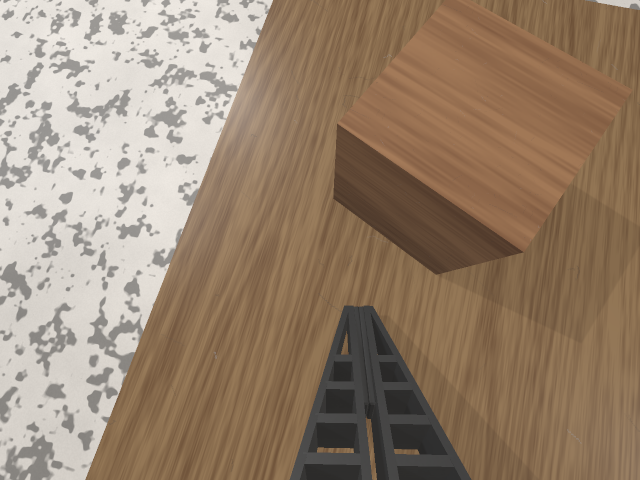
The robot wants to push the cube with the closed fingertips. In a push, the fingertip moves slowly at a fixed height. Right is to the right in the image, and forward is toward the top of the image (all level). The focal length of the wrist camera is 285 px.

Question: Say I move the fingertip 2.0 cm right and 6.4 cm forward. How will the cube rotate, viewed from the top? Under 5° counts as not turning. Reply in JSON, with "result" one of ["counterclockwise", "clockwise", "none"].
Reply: {"result": "clockwise"}

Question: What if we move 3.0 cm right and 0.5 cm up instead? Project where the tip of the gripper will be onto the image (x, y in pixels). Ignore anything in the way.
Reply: (426, 315)

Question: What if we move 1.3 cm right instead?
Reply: (386, 314)
